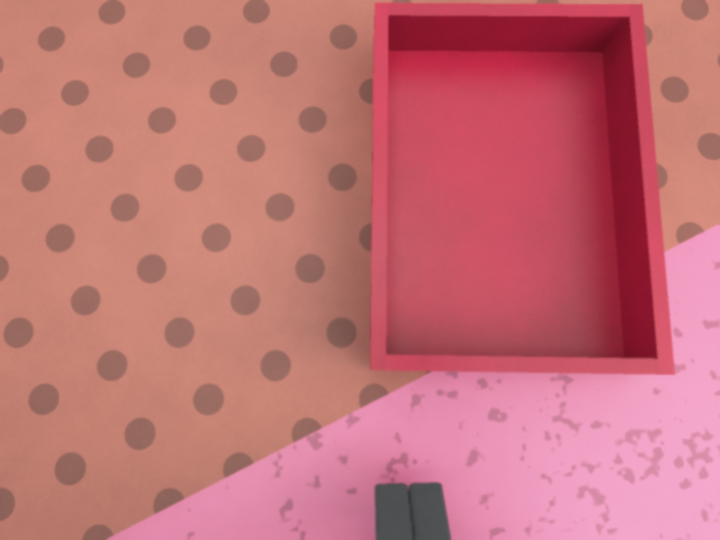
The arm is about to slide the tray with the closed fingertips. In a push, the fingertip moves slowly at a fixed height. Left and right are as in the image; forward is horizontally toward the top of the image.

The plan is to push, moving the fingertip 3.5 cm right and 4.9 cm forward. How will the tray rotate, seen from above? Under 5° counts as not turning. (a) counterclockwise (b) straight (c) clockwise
a

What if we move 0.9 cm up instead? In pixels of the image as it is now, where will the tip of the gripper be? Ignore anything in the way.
(410, 518)

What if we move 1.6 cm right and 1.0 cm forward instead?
(468, 469)
